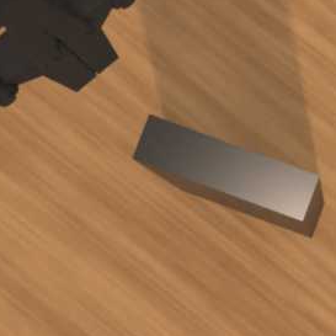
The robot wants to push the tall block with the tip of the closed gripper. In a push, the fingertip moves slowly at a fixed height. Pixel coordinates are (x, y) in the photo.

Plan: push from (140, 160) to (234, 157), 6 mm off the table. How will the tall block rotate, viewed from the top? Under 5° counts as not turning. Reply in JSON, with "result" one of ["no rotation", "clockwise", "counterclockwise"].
{"result": "clockwise"}
